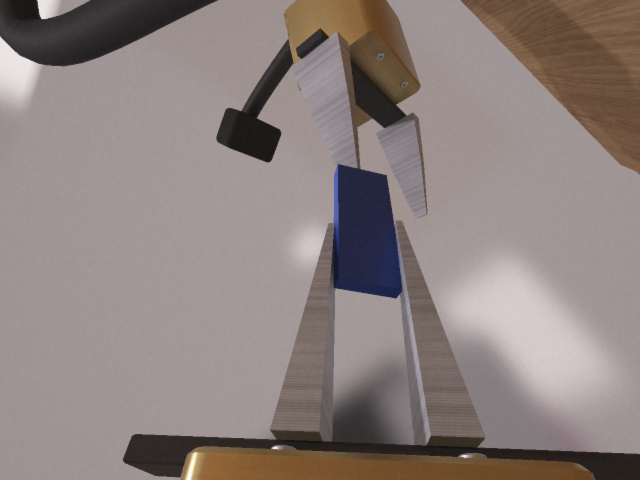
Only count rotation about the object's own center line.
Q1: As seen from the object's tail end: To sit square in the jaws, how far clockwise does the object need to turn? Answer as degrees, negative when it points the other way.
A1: -21
